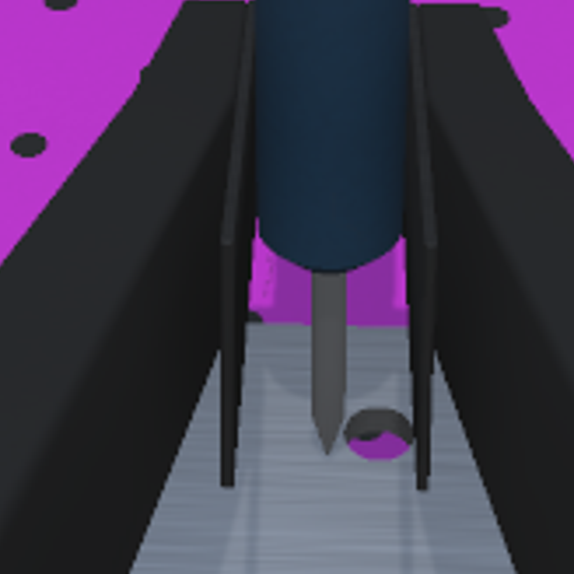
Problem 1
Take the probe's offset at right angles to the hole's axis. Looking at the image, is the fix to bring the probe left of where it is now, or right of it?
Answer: The fix is to bring it right.
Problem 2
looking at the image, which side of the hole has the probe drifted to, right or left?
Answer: left
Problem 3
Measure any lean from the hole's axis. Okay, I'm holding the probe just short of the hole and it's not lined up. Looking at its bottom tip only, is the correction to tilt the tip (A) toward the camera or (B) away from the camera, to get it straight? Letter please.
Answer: B
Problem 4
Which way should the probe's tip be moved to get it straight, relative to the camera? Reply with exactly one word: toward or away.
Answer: away
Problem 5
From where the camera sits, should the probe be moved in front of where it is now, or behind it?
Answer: behind
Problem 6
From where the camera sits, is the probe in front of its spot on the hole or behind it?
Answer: in front
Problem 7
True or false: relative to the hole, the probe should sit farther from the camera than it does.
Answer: True
